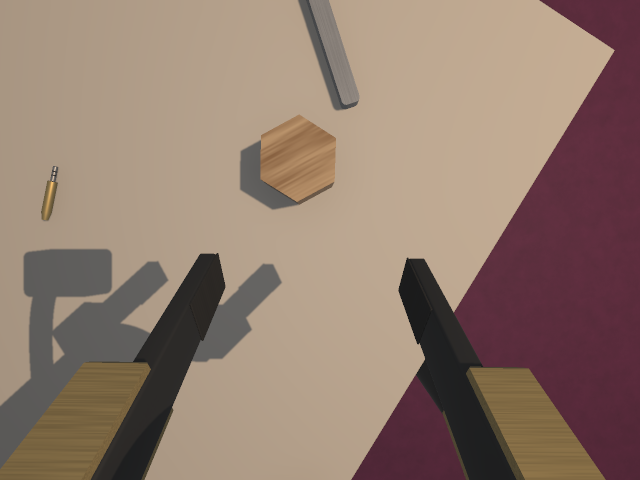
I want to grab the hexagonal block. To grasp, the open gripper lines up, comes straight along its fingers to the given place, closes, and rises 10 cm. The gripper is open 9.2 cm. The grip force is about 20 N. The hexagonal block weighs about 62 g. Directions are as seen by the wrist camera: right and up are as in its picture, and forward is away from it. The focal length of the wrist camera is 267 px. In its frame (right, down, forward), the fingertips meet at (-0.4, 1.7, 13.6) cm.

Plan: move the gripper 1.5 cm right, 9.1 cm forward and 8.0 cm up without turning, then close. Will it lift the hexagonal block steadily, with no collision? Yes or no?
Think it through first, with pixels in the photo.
Open fingertips: (279, 164) and (386, 167)
Their height above the table: 2.2 cm
Way in: a finger hits the hexagonal block at (276, 184).
Answer: No
